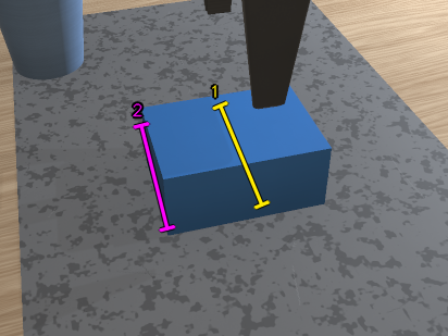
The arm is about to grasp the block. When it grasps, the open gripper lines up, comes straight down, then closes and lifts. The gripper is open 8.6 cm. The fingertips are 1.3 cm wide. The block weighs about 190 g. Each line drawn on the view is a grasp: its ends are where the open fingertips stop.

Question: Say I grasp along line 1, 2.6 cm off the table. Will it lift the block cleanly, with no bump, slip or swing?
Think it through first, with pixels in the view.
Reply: Open fingertips: (220, 105) and (261, 204)
Way in: clear.
The fingers overlap it by 1.3 cm from their tips.
Width at the pads: 6.2 cm
Once gripped, the pads press on it head-on.
Weight: about 190 g
Center of mass: (231, 155), 0.3 cm horizontally from the middle of where it's gripped
The pads can hold that.
Answer: Yes
